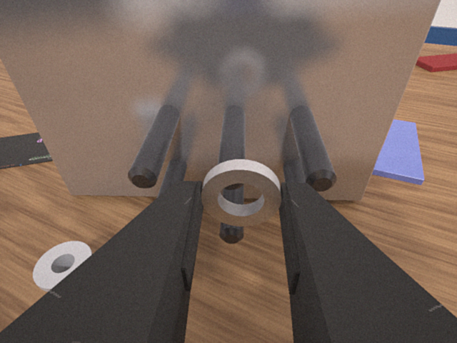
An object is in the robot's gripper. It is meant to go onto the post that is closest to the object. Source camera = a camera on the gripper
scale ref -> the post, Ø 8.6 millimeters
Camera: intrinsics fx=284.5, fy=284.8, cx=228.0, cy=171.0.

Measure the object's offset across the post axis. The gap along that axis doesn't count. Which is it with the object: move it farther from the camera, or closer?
Move it closer to the camera, 1.8 mm.
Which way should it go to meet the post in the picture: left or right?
Left
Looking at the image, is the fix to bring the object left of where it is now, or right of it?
The fix is to bring it left.
